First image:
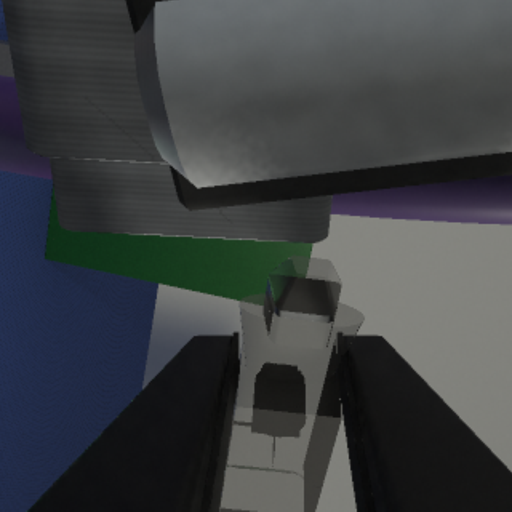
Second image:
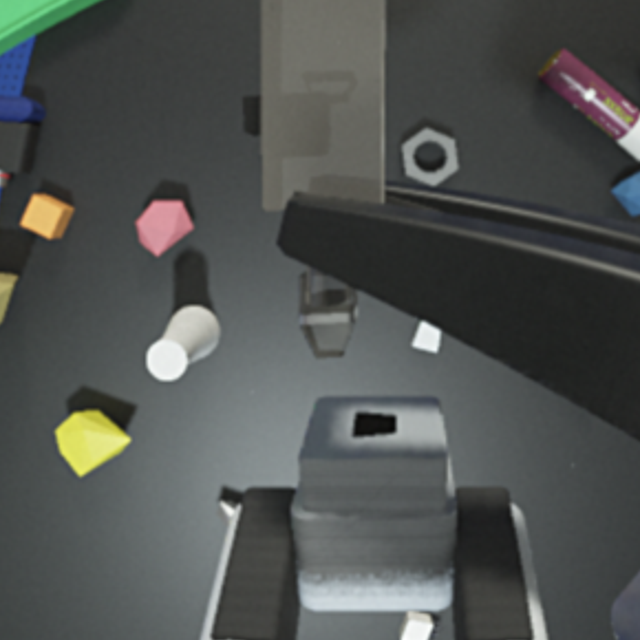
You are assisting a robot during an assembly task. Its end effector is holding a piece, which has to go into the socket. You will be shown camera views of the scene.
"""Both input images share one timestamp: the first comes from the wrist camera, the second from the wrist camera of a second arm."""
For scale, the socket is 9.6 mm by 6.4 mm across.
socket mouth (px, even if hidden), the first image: (208, 178)
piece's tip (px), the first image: (311, 266)
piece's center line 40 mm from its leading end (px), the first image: (267, 474)
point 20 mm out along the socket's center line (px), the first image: (209, 326)
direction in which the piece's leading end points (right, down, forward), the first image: [0.15, -0.89, -0.43]
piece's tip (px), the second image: (330, 353)
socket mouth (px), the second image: (375, 424)
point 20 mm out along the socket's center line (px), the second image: (373, 288)
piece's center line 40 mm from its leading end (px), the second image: (327, 24)
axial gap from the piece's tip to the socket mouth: 14 mm
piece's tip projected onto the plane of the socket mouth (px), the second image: (335, 459)
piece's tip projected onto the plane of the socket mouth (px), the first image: (321, 161)
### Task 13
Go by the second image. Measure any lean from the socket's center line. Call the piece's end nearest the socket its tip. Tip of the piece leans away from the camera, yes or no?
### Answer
No
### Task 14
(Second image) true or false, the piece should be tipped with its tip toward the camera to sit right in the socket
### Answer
false
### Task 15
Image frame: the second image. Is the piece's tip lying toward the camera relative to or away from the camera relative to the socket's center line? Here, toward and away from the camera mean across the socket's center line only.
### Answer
toward
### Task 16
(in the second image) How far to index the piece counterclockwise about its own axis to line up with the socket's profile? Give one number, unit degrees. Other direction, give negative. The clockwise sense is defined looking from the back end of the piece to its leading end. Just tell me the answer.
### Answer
0
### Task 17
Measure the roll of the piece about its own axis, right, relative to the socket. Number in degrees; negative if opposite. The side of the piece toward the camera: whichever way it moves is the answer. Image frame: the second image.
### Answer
0
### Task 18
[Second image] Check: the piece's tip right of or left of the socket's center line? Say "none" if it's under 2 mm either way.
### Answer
left
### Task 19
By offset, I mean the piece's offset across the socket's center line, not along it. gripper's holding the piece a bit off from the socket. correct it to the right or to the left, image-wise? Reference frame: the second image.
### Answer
to the right
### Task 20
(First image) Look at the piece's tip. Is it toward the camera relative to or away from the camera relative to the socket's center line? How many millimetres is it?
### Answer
away, 5 mm
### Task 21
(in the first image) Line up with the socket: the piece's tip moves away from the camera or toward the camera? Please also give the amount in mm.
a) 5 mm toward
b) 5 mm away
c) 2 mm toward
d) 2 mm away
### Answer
a
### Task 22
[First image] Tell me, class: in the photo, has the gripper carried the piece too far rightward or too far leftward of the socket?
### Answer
It has carried it too far rightward.
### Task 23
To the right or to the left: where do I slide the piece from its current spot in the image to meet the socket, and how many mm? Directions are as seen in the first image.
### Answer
To the left, 12 mm
